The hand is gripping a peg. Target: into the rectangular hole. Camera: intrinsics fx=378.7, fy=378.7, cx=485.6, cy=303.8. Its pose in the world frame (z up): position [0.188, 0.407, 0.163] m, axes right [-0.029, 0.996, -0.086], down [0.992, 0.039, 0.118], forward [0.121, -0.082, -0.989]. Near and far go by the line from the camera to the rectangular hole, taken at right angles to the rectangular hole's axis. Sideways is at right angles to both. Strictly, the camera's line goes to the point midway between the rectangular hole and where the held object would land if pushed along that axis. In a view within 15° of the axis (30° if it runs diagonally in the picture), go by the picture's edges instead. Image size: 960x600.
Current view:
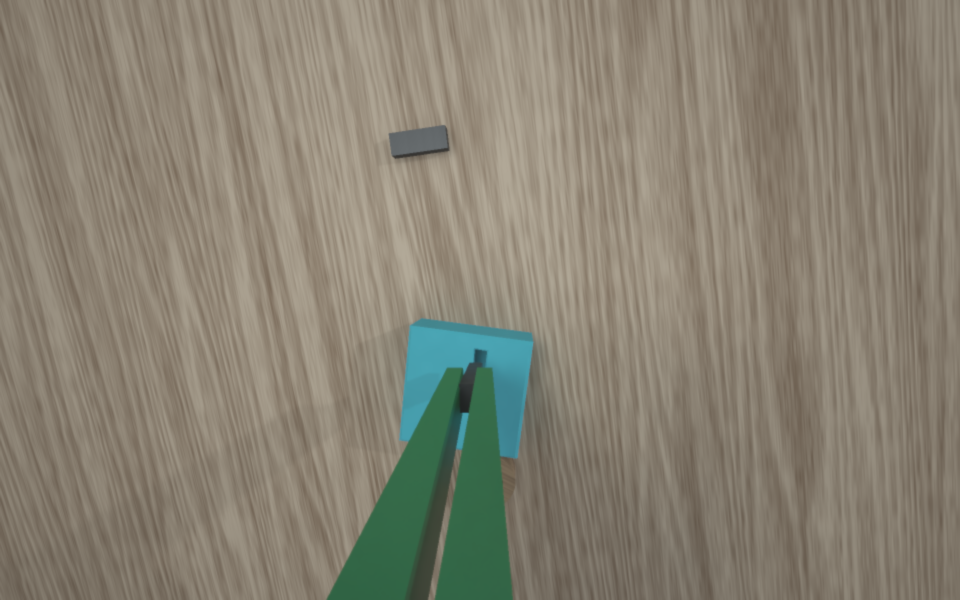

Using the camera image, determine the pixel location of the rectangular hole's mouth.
[479, 361]

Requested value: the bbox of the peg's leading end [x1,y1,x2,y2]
[469, 362, 482, 386]

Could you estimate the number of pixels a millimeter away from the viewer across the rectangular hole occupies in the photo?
2.3

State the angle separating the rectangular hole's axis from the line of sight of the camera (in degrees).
17°

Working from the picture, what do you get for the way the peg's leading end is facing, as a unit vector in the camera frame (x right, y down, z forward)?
[0.09, -0.12, 0.99]

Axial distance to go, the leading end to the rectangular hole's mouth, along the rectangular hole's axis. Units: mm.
12 mm

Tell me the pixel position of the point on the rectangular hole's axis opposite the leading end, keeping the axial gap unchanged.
[476, 369]

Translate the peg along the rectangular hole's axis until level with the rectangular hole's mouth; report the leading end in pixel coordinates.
[479, 366]

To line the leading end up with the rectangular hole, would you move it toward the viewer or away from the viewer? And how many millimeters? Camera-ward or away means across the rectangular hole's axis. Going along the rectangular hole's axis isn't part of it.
toward, 2 mm

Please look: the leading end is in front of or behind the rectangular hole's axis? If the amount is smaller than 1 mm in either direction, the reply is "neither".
behind

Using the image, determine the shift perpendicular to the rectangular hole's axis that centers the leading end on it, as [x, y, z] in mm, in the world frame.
[-2.0, 0.0, 0.0]

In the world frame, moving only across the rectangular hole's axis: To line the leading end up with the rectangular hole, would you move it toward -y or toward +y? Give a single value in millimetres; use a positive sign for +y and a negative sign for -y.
0

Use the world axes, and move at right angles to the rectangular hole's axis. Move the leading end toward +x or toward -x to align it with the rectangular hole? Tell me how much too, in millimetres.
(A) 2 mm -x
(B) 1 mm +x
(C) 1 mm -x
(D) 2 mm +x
A

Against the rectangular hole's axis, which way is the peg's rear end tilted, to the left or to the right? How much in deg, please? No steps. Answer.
0°

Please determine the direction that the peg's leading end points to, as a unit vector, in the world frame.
[0.00, 0.00, -1.00]

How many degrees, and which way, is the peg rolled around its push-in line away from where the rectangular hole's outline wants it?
8° counterclockwise.
